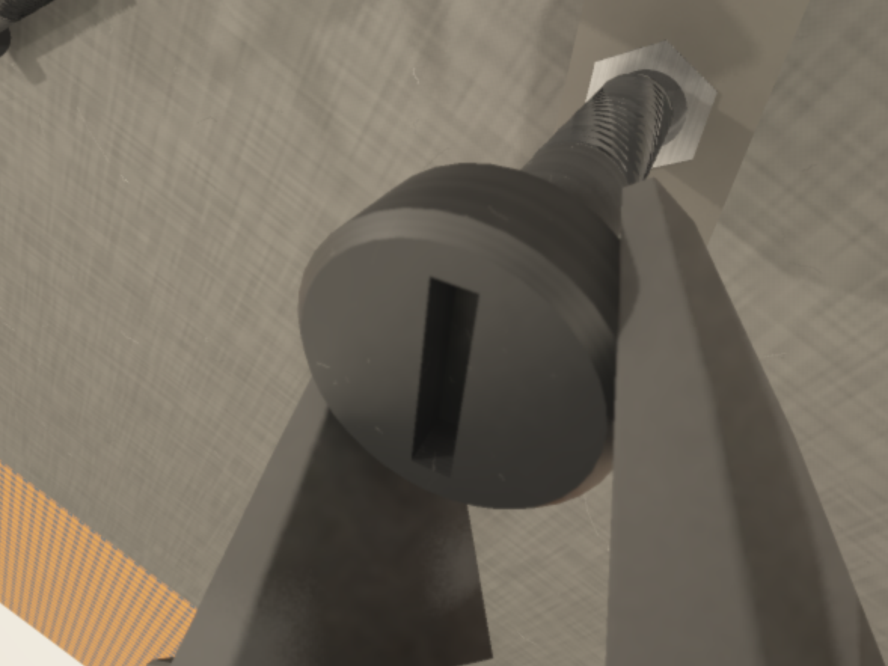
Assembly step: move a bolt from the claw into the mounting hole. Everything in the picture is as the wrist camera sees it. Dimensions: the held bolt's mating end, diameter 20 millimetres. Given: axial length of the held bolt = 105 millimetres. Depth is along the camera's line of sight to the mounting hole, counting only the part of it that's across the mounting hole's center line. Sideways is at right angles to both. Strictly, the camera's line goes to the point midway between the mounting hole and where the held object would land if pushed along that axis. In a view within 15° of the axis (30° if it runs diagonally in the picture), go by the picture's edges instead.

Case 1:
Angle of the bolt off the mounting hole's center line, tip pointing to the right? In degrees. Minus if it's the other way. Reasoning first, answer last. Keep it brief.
Tip at [631, 113]
50 mm back along its center line: [578, 189]
If it were straight, that would be at [587, 191]
The difference has a component of 8.8 px to the left
At about 5.73 px/mm, that's 8.8 / 5.73 = 1.5 mm
Its rear end leans asin(1.5 / 50) = 2° that way, so its tip points to the right
Final answer: 2
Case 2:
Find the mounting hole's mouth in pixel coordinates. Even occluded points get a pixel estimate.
[644, 111]
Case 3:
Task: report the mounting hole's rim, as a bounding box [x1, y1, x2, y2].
[604, 69, 686, 150]
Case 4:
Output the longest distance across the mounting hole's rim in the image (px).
84 px
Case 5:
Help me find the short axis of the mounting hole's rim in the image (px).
80 px
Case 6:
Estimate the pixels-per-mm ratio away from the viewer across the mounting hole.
4.0
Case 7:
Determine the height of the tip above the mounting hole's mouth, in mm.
6.9 mm
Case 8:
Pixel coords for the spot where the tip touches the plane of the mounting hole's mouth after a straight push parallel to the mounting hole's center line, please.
[635, 105]
